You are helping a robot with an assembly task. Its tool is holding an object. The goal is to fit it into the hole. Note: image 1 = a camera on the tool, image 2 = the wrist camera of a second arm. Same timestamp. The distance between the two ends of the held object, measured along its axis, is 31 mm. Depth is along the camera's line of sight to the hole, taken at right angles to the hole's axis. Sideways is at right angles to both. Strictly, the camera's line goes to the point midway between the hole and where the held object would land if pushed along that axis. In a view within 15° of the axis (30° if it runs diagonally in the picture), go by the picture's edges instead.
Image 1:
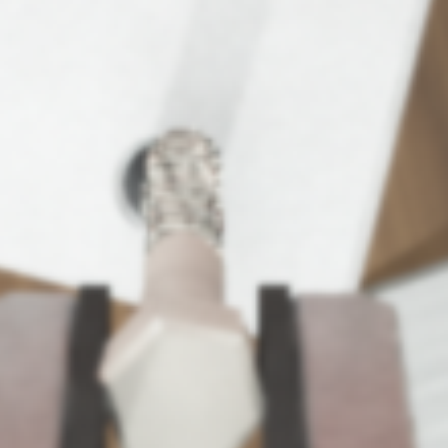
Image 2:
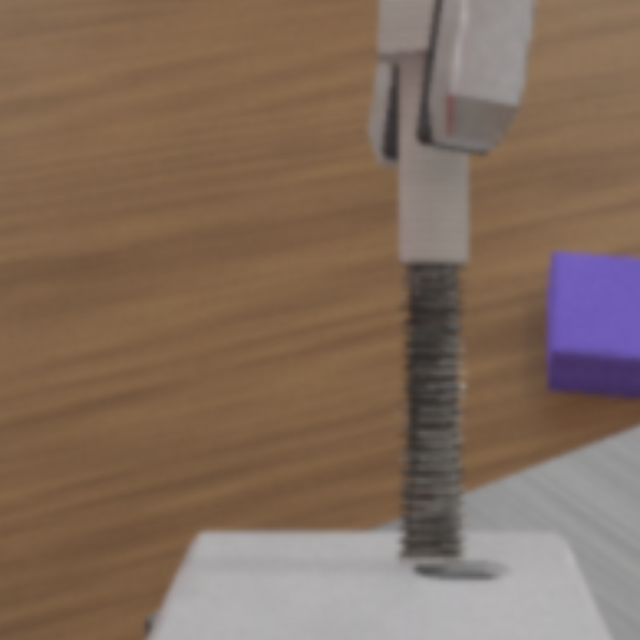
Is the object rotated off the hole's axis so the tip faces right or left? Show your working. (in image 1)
Tip at (184, 161)
30 mm back along its center line: (183, 388)
If it were straight, that would be at (107, 365)
The difference has a component of 79.3 px right
At about 24.14 px/mm, that's 79.3 / 24.14 = 3.3 mm
Its back end leans asin(3.3 / 30) = 6° that way, so its tip points left
=> Left
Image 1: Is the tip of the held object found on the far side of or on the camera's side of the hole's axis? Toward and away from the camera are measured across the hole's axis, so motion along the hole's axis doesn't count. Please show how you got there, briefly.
Image 1: tip at (184, 161), hole at (162, 186)
Image 2: tip at (432, 561), hole at (463, 570)
Let g be the gap along the axis, d the offset away from image 1's camera, and s the offset to the right in image 1
s ≈ 0.6 mm
In image 1 it looks -1.6 mm out along the axis: 0.3 g + 0.95 d - 0.01 s = -1.6
In image 2 it looks 0.4 mm out along the axis: 0.98 g - 0.02 d + 0.21 s = 0.4
Solving: g = 0.2 mm, d = -1.8 mm
=> Camera's side
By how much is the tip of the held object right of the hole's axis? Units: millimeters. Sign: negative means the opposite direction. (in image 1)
0.6
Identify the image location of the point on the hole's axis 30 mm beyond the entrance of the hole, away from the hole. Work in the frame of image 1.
(80, 396)
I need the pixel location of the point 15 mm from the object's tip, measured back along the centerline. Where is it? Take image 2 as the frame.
(433, 290)
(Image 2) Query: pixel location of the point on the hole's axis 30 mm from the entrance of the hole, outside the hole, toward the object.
(464, 20)
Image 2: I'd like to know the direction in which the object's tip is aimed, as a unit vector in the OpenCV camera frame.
[0.00, 1.00, -0.05]
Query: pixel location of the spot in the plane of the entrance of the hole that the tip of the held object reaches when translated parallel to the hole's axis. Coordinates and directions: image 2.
(432, 567)
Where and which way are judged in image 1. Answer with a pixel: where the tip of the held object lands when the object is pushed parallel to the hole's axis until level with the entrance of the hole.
(184, 160)
